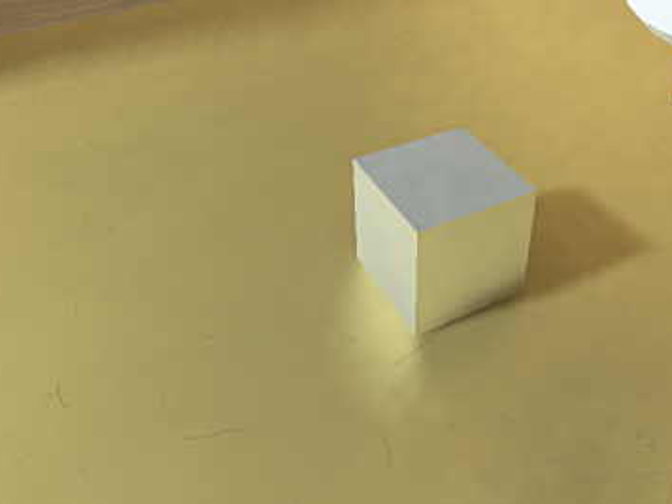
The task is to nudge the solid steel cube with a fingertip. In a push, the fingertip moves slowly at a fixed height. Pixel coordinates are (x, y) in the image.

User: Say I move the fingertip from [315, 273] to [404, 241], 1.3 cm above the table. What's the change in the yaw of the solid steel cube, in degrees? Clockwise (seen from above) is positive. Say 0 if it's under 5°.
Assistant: 21
